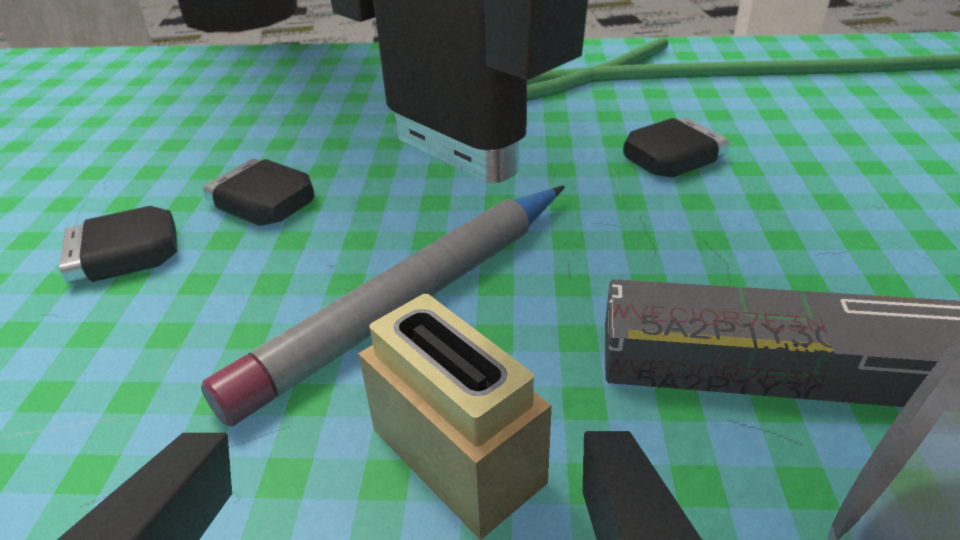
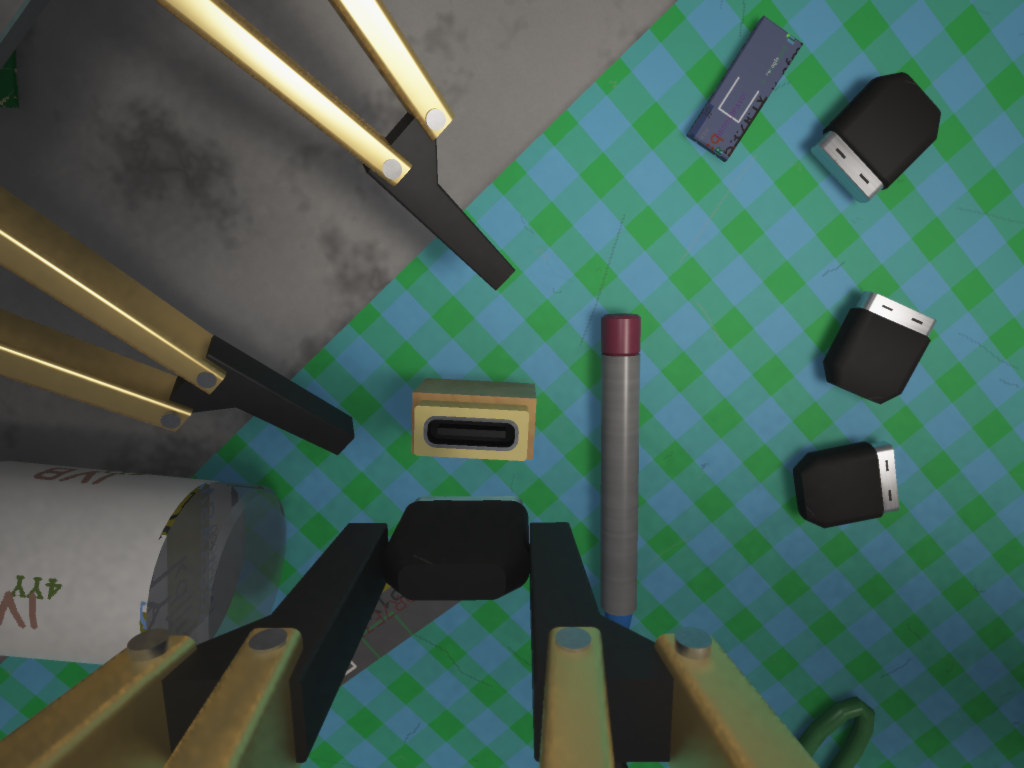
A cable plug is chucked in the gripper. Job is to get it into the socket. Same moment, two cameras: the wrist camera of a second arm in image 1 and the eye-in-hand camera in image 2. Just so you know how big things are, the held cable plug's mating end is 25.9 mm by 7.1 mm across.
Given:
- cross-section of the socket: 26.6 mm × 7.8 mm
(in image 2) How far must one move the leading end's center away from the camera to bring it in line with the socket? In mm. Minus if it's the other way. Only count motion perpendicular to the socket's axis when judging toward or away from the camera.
-6.7
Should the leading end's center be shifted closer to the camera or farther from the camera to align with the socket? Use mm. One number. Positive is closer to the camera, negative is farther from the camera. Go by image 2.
+6.7
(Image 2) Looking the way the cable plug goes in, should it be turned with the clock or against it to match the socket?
With it
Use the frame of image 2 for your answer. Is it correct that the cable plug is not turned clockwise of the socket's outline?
Yes
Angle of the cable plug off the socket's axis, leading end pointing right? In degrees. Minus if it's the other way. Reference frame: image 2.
0
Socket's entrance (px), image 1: (447, 349)
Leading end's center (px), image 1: (455, 153)
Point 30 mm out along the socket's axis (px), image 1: (437, 226)
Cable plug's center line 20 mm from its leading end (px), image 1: (448, 38)
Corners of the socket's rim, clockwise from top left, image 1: (393, 325), (422, 309), (507, 375), (477, 396)
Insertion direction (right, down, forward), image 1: [0.03, 0.79, 0.62]
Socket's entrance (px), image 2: (471, 433)
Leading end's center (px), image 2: (468, 510)
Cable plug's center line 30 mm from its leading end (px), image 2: (453, 573)
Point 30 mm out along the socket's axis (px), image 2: (460, 465)
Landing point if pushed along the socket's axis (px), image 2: (480, 458)
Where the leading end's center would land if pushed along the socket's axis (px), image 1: (466, 324)
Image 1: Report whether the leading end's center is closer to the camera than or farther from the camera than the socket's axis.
Farther
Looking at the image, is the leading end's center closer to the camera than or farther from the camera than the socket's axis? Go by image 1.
Farther
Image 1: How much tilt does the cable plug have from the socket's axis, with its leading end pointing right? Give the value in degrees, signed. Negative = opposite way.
0
